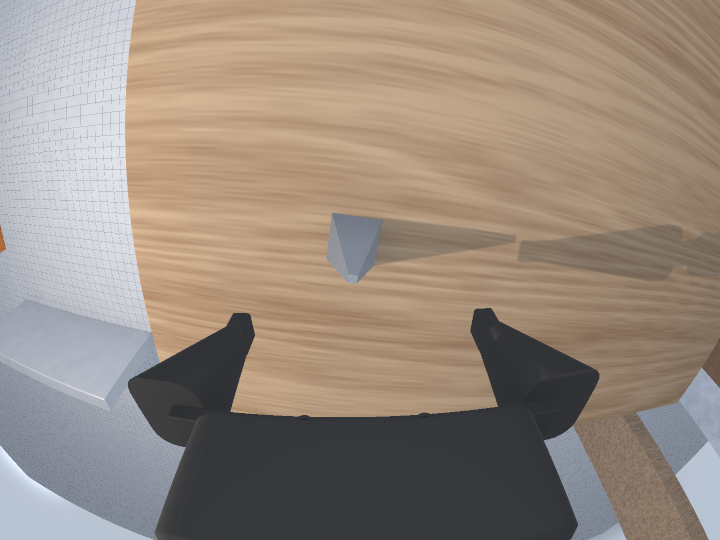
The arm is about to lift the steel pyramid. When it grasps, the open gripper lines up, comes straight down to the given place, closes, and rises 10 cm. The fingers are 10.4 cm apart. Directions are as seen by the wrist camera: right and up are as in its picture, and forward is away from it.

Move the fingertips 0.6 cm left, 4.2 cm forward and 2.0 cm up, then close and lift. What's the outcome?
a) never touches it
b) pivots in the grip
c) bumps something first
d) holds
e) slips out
d
